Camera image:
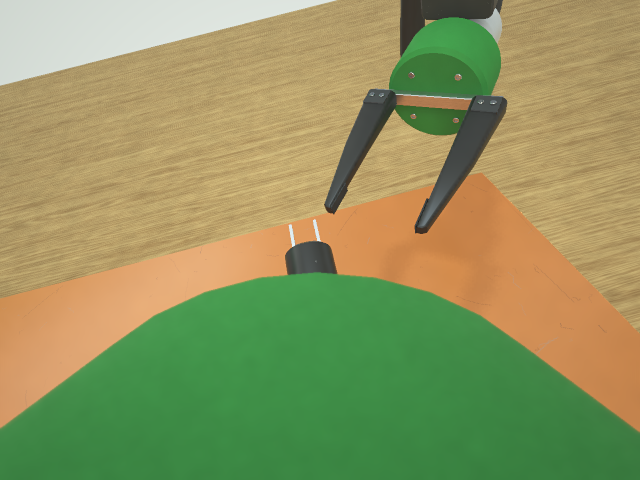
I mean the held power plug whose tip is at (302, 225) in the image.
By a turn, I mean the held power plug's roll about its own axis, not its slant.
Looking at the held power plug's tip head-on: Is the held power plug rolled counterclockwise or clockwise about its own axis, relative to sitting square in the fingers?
Clockwise
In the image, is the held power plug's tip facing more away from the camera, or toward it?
Away
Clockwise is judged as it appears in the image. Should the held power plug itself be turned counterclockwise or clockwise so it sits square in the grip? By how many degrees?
Clockwise, 6°
